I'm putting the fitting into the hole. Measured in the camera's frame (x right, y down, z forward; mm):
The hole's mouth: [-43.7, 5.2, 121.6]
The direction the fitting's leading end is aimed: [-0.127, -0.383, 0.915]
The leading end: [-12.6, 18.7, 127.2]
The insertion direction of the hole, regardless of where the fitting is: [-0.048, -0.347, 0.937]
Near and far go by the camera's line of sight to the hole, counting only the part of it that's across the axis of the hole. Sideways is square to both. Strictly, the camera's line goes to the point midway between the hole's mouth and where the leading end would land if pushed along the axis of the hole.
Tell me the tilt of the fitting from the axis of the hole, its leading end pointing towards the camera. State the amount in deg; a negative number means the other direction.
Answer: 0

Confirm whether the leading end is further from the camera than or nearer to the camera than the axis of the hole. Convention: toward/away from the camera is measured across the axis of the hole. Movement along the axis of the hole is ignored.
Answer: Further

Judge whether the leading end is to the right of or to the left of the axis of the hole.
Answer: Right

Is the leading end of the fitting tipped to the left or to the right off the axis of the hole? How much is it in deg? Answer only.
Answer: 5° left
